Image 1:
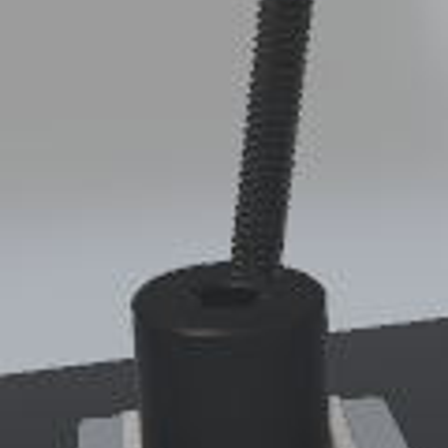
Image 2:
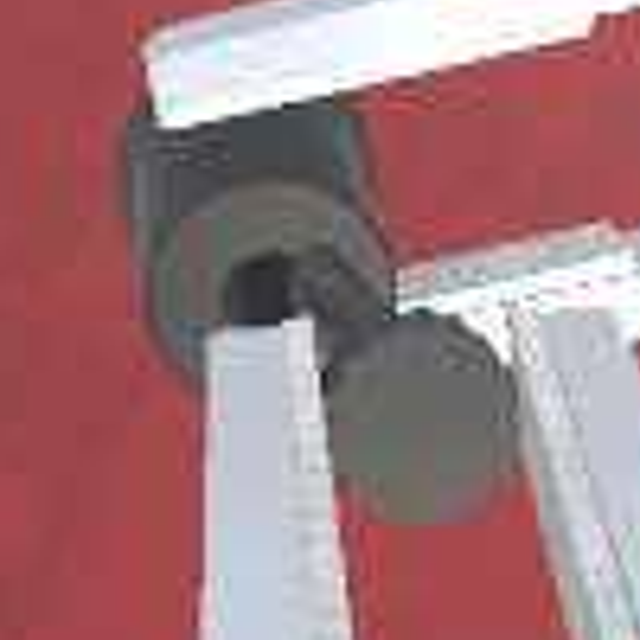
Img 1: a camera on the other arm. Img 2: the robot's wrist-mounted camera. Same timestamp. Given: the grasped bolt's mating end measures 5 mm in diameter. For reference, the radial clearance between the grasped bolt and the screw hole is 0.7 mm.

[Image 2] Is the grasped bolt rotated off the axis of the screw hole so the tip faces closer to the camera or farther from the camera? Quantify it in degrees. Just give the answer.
farther, 8 deg
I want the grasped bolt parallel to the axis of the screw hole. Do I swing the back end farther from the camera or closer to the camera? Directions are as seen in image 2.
farther
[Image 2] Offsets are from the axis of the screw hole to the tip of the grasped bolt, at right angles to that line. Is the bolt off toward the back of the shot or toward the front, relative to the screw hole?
Toward the front
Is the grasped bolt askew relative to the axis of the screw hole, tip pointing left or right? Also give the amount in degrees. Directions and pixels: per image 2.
left, 5 deg
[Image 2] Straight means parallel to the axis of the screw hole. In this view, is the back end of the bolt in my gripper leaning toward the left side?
No
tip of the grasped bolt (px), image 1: (253, 279)
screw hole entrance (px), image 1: (228, 293)
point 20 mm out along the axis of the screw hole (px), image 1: (218, 94)
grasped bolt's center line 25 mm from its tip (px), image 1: (283, 23)
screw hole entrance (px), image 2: (271, 298)
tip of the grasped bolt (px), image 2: (319, 275)
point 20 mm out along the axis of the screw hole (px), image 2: (297, 417)
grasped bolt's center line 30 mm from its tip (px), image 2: (401, 391)
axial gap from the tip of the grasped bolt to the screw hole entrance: 2.8 mm
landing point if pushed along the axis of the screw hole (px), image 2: (315, 260)
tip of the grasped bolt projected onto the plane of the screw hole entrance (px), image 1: (254, 306)
